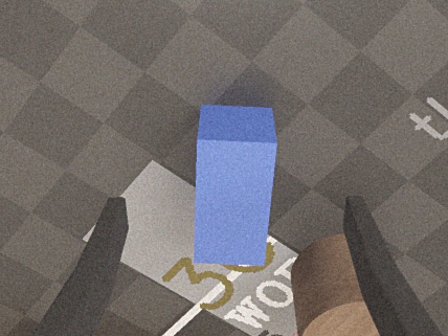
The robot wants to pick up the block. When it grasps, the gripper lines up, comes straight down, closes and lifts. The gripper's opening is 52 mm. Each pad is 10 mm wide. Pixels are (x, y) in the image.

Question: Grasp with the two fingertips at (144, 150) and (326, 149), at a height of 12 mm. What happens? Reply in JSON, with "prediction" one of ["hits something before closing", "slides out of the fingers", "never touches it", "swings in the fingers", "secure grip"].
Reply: {"prediction": "secure grip"}
